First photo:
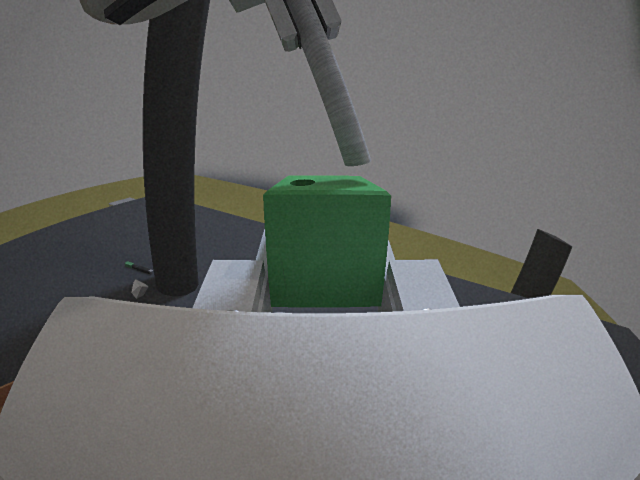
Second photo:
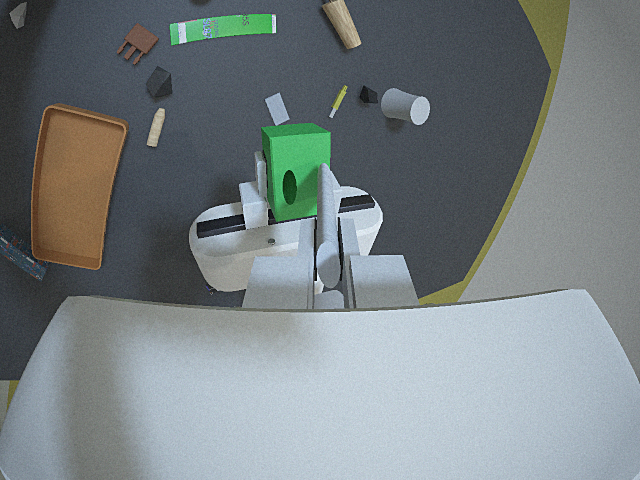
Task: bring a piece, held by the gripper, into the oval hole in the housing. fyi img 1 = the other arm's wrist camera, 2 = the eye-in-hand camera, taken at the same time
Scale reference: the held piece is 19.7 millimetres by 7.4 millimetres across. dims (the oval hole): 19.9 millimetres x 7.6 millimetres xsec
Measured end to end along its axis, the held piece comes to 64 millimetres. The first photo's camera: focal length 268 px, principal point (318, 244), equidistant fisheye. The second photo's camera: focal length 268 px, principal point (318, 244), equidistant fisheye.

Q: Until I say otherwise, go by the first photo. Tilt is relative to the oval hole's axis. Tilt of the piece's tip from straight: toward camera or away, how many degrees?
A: Away, 3°
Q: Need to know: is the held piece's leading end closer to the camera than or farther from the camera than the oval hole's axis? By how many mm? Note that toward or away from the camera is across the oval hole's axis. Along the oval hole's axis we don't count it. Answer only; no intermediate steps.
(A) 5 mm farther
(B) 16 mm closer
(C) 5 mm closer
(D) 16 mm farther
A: A
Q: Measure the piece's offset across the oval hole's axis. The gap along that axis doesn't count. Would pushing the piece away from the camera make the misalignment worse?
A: Yes
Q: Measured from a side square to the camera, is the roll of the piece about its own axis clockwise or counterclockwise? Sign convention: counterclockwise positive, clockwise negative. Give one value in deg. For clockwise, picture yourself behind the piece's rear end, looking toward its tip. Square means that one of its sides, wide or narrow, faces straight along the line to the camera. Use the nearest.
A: 13
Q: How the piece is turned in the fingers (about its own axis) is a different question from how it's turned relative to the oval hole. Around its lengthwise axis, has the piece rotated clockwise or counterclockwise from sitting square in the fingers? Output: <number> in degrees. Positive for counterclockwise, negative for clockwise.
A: 5
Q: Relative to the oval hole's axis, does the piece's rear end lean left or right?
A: left
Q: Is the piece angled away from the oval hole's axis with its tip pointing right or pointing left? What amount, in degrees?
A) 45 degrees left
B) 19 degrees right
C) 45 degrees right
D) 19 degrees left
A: B
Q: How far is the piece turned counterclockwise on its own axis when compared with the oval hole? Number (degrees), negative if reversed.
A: 7
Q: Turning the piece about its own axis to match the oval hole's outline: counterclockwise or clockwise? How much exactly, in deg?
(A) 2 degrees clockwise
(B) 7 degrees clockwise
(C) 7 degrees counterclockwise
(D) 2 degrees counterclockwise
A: B
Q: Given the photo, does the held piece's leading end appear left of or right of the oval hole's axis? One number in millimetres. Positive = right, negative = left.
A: 17
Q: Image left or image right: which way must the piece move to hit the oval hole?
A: Image left
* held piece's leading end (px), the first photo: (357, 162)
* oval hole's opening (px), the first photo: (302, 182)
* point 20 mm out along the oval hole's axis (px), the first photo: (302, 117)
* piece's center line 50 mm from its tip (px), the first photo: (306, 23)
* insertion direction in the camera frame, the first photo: [0.00, 0.94, 0.33]
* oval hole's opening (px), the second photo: (289, 187)
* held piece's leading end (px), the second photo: (325, 180)
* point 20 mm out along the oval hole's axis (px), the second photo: (299, 204)
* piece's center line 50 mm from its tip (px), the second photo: (327, 240)
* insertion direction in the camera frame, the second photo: [-0.33, -0.55, 0.77]
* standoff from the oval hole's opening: 6 mm
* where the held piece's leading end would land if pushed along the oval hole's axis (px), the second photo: (321, 176)
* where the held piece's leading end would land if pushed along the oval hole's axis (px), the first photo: (356, 181)
